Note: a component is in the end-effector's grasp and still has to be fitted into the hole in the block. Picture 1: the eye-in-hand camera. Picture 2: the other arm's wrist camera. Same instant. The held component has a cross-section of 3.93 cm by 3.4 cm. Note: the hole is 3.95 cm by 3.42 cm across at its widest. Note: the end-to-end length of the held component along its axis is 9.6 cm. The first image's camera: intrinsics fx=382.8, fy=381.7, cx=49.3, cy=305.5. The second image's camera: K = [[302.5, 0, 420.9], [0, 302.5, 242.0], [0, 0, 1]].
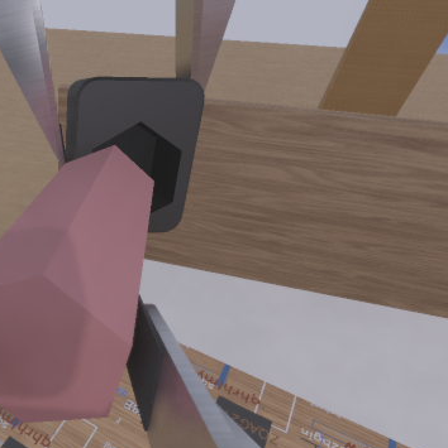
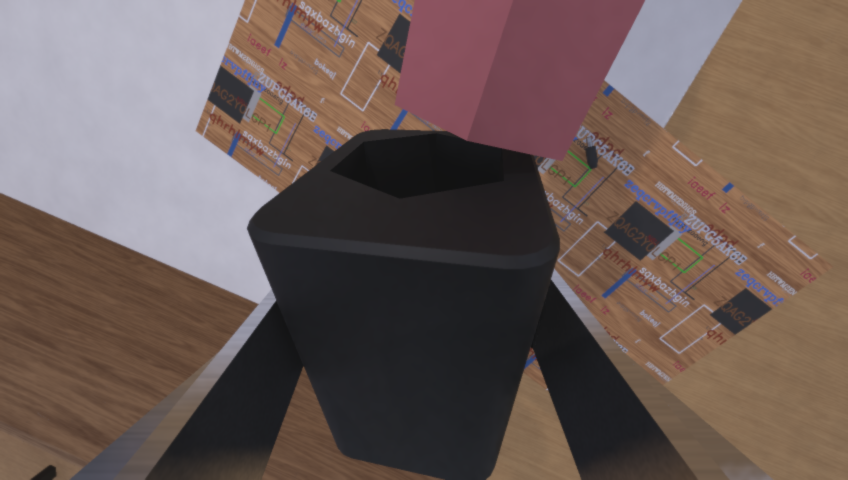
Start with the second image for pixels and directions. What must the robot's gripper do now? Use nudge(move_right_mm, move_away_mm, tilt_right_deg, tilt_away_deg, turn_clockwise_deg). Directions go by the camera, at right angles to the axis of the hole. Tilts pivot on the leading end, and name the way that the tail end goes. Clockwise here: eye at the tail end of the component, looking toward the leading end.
nudge(-12.7, -5.6, -15, -4, -7)

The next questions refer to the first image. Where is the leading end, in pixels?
[103, 197]

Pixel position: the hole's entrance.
[134, 176]

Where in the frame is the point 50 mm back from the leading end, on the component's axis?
[78, 254]

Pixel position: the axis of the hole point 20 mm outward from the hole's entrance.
[145, 188]

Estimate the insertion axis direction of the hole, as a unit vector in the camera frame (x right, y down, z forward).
[0.00, -0.50, 0.87]

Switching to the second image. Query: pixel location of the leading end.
[481, 125]

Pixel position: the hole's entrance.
[422, 158]

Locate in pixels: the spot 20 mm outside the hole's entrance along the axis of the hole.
[420, 49]

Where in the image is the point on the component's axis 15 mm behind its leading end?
[509, 46]

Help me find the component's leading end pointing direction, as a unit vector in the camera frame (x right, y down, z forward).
[-0.25, 0.81, 0.52]

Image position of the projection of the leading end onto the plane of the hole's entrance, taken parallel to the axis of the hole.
[479, 150]

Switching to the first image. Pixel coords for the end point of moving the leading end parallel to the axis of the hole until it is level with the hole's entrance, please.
[102, 193]
